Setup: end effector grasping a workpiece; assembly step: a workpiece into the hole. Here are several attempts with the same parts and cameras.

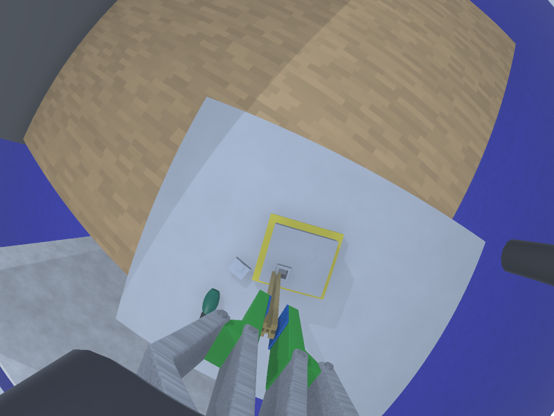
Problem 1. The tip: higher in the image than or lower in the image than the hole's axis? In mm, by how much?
Lower, 2.7 mm
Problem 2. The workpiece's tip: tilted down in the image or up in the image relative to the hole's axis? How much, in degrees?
Down, 1 degree
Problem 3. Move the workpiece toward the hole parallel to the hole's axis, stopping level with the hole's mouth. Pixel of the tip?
(275,276)
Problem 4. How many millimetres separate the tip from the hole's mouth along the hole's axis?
Hard to tell when looking along the axis: probably 0 to 13 mm. A side view would help.

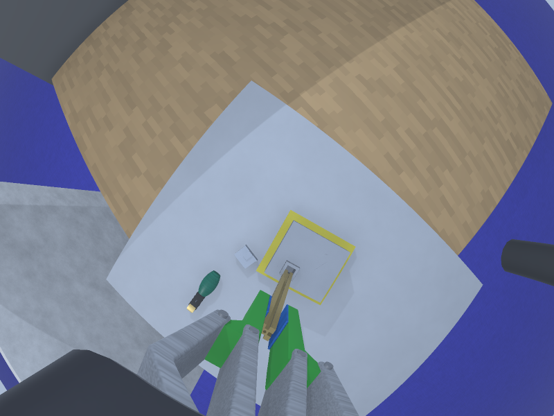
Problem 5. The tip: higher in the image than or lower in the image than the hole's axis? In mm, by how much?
Lower, 3.9 mm
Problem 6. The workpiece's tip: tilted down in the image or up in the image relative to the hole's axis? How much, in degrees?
0 degrees
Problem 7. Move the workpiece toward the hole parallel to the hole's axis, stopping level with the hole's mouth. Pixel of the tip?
(287,274)
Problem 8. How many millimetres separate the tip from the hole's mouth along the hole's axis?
Hard to tell when looking along the axis: probably 0 to 13 mm. A side view would help.

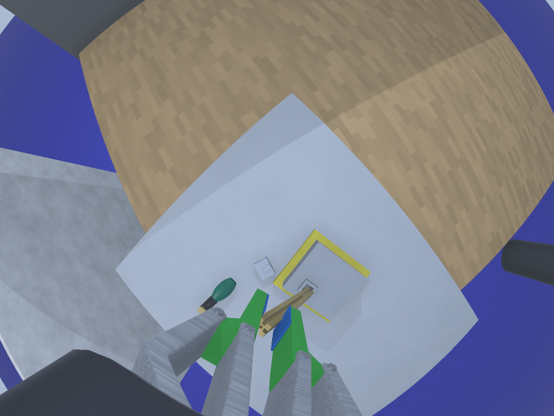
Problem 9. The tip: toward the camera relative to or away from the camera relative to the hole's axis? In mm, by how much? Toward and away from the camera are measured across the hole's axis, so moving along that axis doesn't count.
Toward, 0.2 mm
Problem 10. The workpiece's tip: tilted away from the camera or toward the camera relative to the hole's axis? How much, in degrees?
Away, 13 degrees
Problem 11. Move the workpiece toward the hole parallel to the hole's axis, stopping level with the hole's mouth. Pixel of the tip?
(307,289)
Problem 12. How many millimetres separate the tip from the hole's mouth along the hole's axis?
Hard to tell from this far: probably 0 to 25 mm. A closer look would help.

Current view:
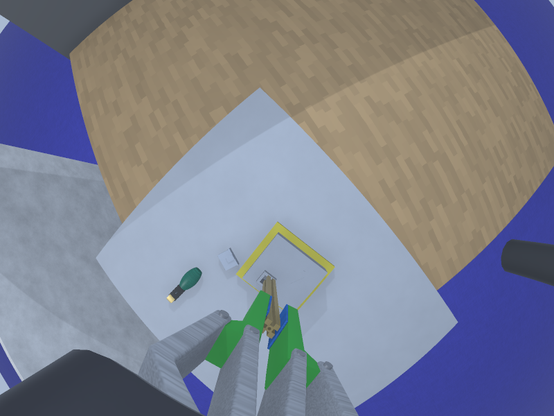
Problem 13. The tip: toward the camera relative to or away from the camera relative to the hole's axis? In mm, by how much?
Toward, 4.4 mm
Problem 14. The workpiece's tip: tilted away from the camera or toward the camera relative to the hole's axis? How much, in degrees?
Away, 5 degrees
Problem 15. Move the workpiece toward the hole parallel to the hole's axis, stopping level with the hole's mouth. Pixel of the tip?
(269,278)
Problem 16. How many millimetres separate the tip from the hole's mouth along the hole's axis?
Hard to tell from this far: probably 0 to 22 mm. A closer look would help.
